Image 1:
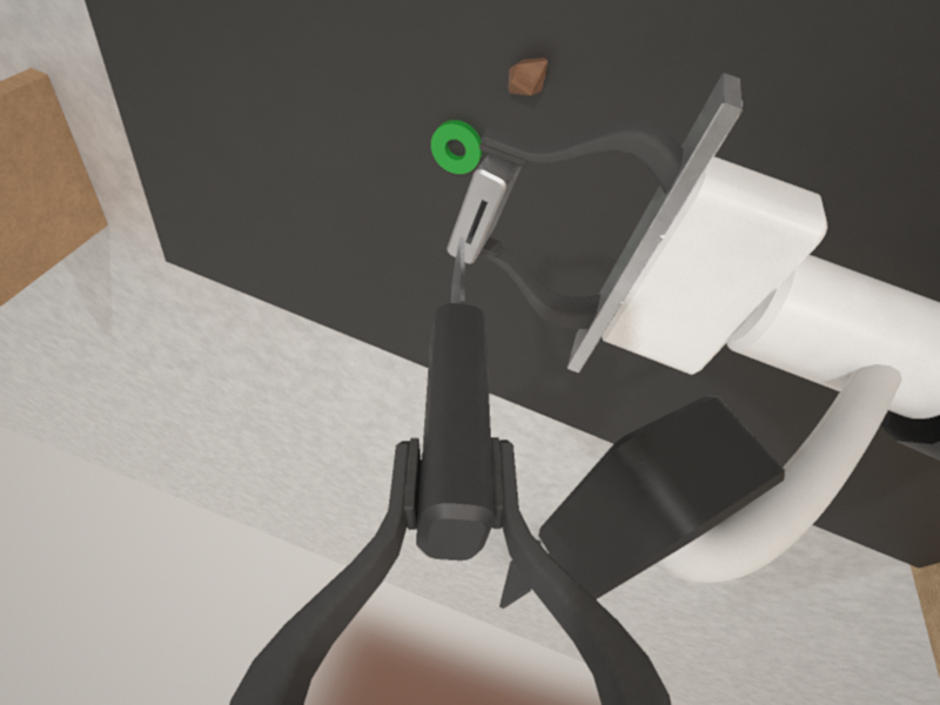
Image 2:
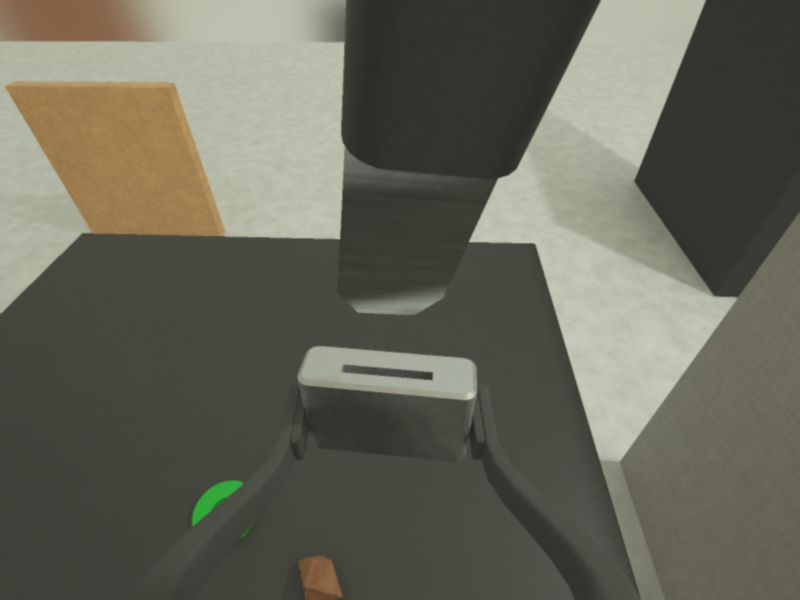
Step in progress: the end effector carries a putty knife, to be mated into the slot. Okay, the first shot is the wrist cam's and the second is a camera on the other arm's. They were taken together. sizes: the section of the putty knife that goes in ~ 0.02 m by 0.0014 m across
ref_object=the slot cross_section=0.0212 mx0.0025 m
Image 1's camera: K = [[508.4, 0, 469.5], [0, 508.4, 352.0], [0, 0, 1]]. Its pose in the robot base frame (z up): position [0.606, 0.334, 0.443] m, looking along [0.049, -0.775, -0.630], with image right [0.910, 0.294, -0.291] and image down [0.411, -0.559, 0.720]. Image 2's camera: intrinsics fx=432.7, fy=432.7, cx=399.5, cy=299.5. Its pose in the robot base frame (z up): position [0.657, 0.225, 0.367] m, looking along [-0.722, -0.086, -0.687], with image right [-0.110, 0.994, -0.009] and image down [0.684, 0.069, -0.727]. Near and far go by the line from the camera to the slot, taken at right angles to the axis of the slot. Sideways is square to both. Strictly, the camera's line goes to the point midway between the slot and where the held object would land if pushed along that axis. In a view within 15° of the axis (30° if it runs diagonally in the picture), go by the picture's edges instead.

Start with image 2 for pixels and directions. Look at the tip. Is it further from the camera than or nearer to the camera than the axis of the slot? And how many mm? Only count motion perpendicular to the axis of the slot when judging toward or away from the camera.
further, 0.1 mm

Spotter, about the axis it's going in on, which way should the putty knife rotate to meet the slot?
Clockwise

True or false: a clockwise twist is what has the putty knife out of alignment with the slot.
False

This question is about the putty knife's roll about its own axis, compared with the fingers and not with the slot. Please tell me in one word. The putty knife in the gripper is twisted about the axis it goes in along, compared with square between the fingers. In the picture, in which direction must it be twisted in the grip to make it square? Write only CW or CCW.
CCW

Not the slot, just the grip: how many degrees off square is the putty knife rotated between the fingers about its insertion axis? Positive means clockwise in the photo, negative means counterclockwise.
10°

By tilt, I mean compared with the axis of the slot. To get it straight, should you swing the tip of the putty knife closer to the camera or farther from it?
closer

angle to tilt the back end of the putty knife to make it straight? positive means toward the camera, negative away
-20°
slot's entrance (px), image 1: (476, 223)
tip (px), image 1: (458, 250)
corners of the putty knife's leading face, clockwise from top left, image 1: (459, 235), (461, 236), (456, 264), (454, 263)
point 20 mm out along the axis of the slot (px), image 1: (456, 253)
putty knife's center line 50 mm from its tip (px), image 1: (456, 345)
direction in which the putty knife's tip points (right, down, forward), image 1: [-0.01, -0.68, 0.73]
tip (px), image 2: (385, 312)
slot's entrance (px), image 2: (387, 372)
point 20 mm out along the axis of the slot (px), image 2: (385, 306)
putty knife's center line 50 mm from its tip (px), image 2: (443, 85)
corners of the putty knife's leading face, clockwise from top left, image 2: (357, 309), (413, 312), (413, 315), (357, 312)
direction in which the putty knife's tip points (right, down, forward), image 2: [-0.15, 0.50, 0.85]
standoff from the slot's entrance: 18.3 mm
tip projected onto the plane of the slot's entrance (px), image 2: (387, 371)
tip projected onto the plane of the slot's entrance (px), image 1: (475, 223)
